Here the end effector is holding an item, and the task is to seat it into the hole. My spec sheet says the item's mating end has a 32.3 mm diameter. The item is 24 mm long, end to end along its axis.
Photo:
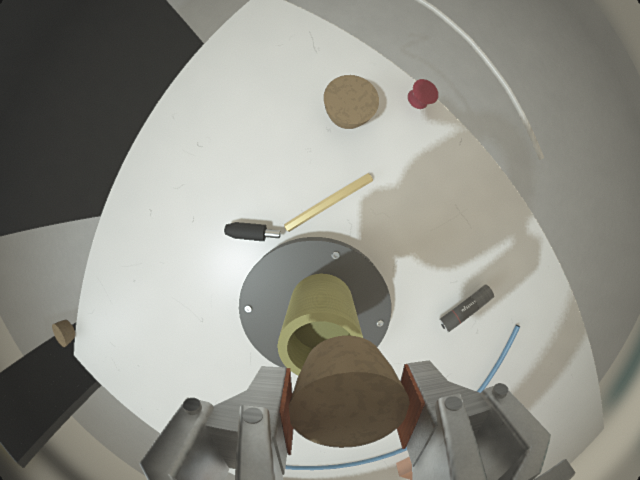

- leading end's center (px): (344, 368)
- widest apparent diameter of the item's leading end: 78 px
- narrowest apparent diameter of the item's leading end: 59 px
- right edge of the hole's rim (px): (355, 348)
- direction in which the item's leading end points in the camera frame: [0.02, -0.15, 0.99]
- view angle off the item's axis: 38°
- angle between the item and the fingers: 4°
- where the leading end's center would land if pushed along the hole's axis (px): (339, 326)
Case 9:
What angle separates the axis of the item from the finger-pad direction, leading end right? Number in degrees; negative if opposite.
+1
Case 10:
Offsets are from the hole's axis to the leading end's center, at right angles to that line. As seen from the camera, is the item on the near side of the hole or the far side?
near
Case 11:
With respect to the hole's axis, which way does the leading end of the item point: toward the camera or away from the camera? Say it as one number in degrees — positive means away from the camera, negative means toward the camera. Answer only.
+2
